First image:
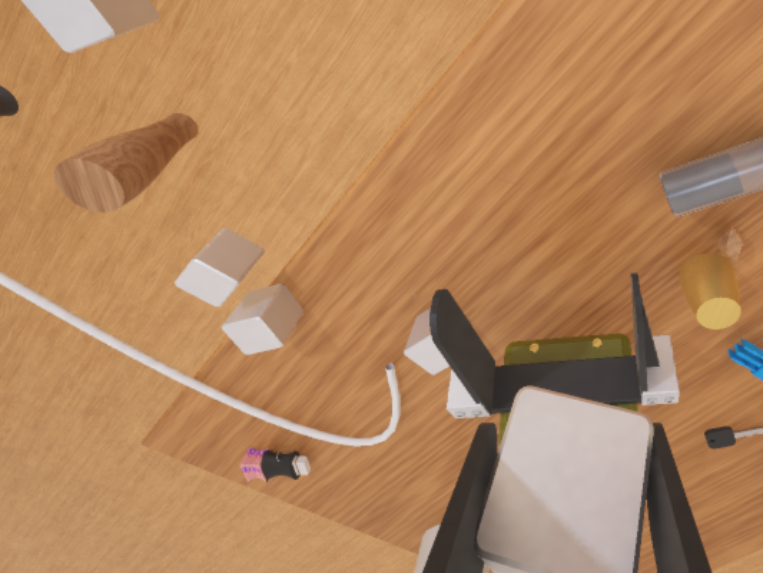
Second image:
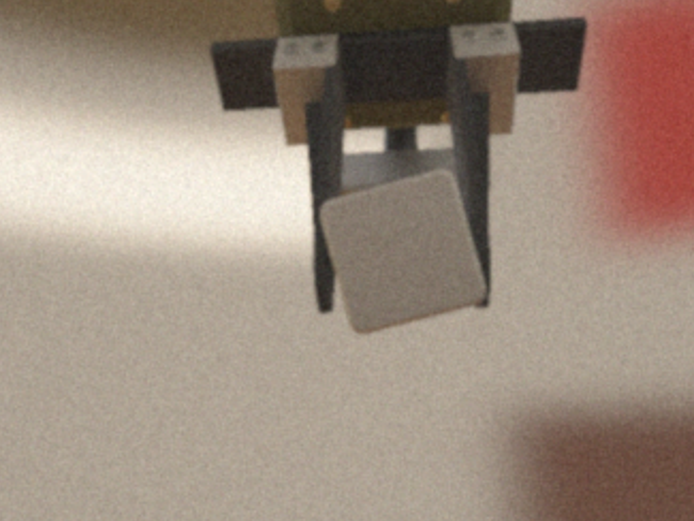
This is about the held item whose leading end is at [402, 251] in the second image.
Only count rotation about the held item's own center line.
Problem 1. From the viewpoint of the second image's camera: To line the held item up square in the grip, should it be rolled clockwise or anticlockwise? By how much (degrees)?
Clockwise, 13 degrees
